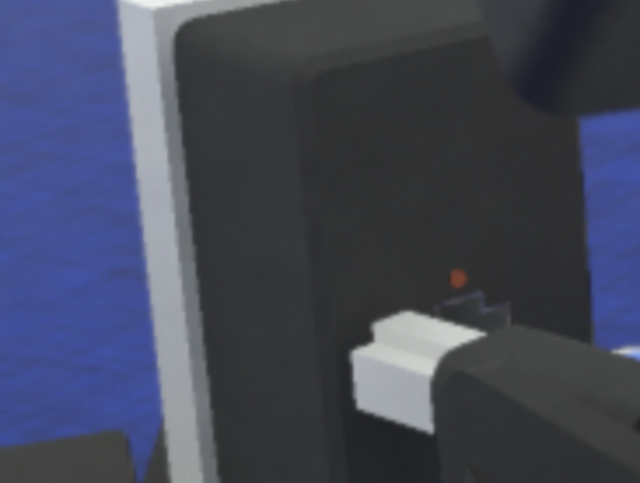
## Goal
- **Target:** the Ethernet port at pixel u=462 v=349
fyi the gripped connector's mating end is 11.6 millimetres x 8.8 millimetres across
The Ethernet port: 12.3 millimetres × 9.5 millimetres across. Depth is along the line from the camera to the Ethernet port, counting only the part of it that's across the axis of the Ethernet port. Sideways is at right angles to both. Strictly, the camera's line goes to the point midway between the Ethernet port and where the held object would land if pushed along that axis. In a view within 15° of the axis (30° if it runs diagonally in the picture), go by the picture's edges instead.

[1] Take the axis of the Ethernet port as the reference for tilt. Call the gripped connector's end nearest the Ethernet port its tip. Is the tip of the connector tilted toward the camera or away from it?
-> toward
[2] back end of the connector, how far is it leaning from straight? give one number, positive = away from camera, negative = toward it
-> +7°
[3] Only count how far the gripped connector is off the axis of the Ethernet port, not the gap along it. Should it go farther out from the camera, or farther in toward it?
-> Farther out from the camera, 9.0 mm.
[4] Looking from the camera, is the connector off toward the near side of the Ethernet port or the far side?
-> Near side
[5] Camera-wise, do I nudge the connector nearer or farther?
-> farther
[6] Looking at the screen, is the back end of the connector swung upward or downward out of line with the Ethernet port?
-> upward
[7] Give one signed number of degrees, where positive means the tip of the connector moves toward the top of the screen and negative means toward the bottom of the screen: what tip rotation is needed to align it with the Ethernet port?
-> 6
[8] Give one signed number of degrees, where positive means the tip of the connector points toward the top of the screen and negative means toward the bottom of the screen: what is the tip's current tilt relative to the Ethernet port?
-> -6
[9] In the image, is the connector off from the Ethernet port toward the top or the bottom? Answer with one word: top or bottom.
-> bottom
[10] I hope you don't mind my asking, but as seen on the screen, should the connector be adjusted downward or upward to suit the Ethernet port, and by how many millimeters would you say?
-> Upward, 4.7 mm
